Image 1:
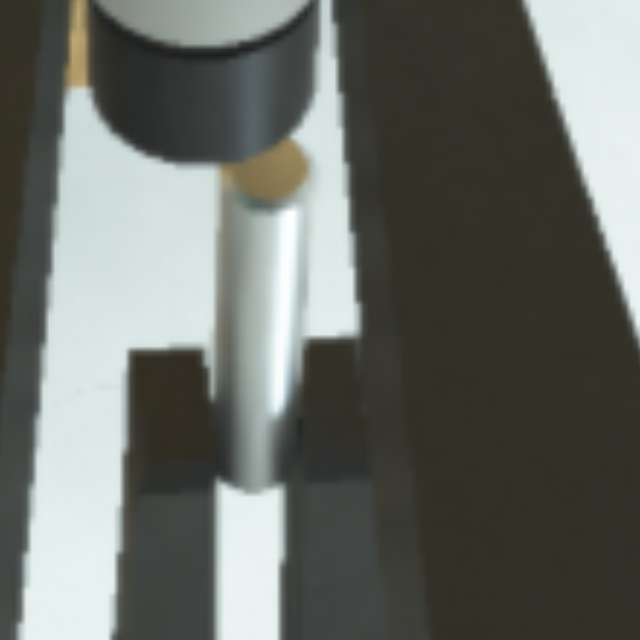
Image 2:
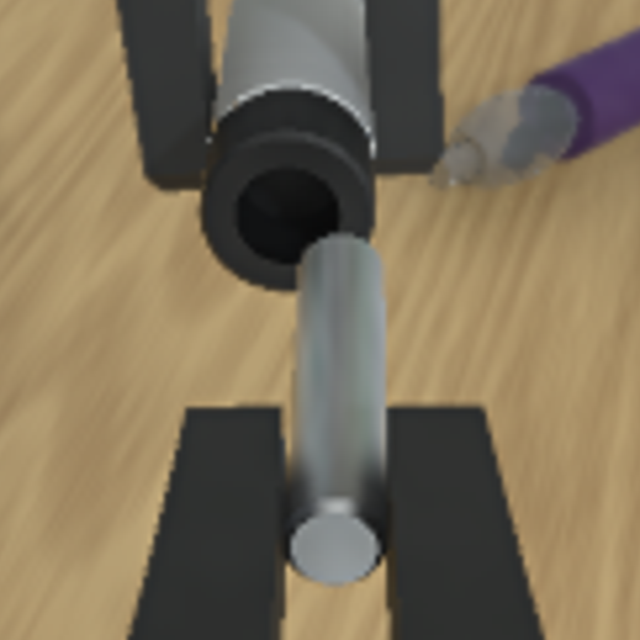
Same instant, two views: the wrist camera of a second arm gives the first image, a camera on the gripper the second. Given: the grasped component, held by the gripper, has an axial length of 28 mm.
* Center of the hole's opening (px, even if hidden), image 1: (202, 80)
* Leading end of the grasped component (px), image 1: (268, 166)
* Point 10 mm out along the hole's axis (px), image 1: (202, 208)
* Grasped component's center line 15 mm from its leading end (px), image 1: (259, 331)
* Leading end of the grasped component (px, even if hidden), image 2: (341, 269)
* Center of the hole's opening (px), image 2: (287, 216)
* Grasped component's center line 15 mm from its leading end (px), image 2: (338, 400)
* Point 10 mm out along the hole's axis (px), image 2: (283, 287)
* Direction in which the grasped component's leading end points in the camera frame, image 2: [0.01, -0.51, 0.86]
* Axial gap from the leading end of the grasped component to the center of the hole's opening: 7.2 mm
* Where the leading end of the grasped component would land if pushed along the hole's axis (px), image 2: (341, 219)
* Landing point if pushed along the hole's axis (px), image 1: (271, 73)
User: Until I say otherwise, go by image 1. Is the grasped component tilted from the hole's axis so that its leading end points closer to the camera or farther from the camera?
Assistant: Closer
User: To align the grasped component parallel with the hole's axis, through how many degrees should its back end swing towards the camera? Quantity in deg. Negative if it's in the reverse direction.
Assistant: 2
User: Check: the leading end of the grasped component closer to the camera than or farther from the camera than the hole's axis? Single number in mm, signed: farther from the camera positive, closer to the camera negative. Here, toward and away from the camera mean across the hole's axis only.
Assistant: 0.5
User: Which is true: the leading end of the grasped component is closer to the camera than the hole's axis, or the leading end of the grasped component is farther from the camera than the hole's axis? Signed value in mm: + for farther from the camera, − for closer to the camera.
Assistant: 0.5
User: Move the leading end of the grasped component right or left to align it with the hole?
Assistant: Left
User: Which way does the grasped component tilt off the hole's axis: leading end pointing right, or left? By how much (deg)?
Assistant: 1° right
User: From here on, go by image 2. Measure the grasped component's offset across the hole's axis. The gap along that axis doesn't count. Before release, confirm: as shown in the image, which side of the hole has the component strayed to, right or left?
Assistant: Right
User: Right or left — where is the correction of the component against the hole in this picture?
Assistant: Left
